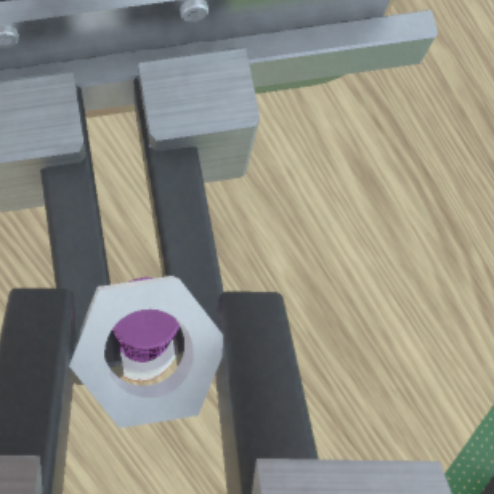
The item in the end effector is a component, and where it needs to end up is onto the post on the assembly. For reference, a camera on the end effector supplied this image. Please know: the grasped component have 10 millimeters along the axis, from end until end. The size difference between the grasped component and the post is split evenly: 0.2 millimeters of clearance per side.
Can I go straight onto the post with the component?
No. Tilt the component's rear end 4° to the left and 11° toward the top of the picture, pivoting on its leading end. Move the component 6 mm toward the top of the picture. Then push it straight on.
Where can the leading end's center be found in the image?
(143, 344)
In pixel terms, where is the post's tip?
(145, 312)
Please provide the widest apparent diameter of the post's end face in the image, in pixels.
71 px
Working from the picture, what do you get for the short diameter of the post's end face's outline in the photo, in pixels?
70 px
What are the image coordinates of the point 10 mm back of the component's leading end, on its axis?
(149, 353)
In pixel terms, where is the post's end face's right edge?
(181, 312)
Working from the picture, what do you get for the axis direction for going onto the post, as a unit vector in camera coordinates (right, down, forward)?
[-0.02, 0.11, 0.99]
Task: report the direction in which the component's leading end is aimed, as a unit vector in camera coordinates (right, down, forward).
[-0.08, -0.08, 0.99]
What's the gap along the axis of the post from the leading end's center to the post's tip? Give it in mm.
Can't tell exactly from nearly end-on: probably 3 to 18 mm. A look from the side would help.
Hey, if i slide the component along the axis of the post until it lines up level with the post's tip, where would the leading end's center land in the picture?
(143, 348)
